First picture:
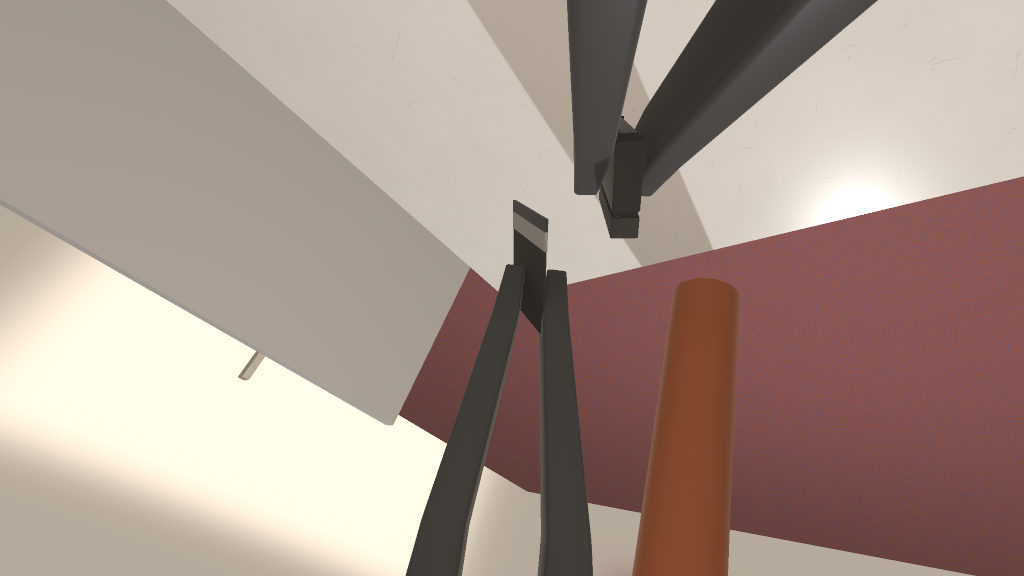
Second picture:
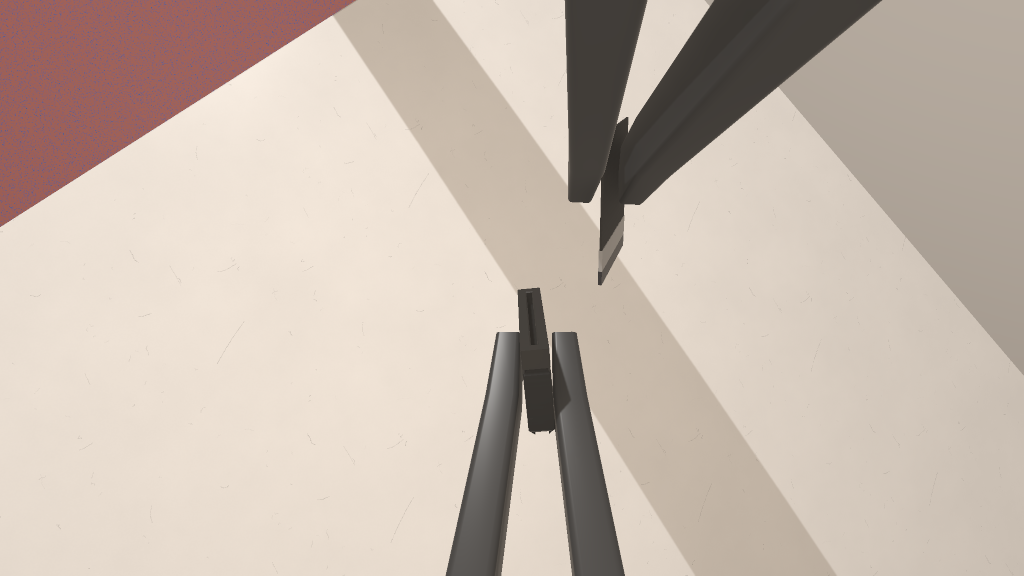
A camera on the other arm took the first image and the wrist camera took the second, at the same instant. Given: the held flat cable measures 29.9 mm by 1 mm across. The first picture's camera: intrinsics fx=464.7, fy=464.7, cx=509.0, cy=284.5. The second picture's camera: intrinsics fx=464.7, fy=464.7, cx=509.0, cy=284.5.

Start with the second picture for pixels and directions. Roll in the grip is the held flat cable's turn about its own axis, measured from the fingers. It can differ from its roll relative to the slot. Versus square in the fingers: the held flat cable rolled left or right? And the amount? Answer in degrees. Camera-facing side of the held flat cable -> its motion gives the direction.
left, 23°

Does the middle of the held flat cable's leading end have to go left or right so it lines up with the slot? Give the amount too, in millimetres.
left, 22.5 mm

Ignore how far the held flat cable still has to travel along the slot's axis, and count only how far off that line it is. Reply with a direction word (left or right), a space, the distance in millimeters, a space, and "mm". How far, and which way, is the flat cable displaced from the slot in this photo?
right 22.5 mm

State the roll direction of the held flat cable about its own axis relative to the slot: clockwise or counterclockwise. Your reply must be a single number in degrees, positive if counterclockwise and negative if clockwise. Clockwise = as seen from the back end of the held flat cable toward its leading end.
-23

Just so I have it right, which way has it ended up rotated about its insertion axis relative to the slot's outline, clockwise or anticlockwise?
Clockwise

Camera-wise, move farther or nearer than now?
Nearer

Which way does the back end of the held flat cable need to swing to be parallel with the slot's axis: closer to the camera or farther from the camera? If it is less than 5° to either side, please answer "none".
none

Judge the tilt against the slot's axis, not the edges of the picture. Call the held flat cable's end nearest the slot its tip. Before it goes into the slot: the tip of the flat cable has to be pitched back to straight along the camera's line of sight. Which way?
Toward the lens

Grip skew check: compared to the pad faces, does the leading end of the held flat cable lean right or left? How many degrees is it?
right, 6°
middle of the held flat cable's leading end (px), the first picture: (529, 208)
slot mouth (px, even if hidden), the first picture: (616, 215)
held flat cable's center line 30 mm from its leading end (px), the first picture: (527, 294)
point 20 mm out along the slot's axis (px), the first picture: (612, 281)
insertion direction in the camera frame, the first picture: [-0.04, -0.90, -0.43]
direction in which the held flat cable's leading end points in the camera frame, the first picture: [0.00, -0.93, -0.37]
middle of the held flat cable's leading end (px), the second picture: (611, 263)
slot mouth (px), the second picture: (531, 315)
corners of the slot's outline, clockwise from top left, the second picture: (526, 292), (531, 291), (537, 344), (530, 344)
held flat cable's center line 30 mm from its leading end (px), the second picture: (615, 160)
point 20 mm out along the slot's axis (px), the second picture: (524, 240)
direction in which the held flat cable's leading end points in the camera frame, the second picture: [0.06, 0.89, 0.44]
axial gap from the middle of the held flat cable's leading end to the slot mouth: 4.0 mm
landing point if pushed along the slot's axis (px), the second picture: (611, 276)
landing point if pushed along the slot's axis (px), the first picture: (528, 196)

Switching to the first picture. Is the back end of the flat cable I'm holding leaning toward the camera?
Yes.
